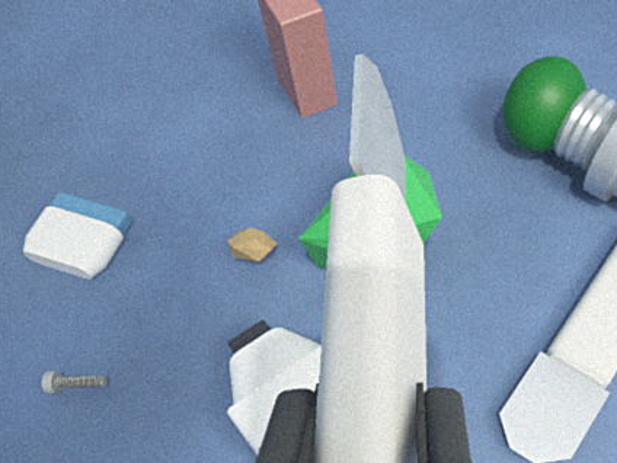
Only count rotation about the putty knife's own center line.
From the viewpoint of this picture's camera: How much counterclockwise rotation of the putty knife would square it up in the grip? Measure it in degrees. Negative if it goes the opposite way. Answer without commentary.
-16
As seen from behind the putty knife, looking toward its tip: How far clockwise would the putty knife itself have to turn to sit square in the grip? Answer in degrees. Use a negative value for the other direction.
16
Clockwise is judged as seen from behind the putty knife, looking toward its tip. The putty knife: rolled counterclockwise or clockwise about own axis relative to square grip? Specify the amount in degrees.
counterclockwise, 16°
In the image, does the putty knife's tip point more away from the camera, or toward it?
away
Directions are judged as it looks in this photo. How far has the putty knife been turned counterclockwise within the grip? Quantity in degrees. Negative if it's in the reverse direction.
16
